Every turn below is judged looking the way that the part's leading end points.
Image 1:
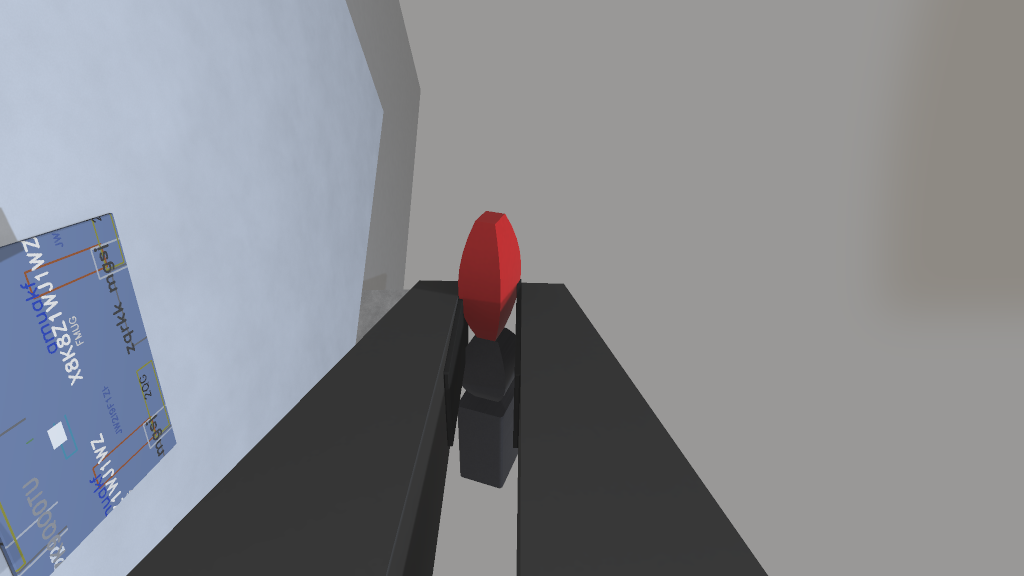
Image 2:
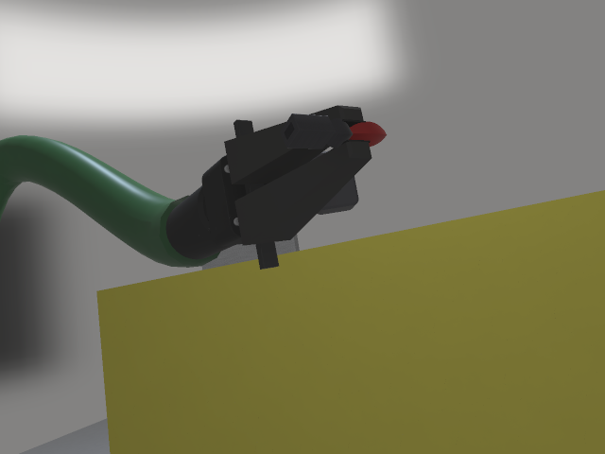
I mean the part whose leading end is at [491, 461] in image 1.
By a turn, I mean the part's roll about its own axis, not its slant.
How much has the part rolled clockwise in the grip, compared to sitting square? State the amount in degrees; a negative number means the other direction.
19
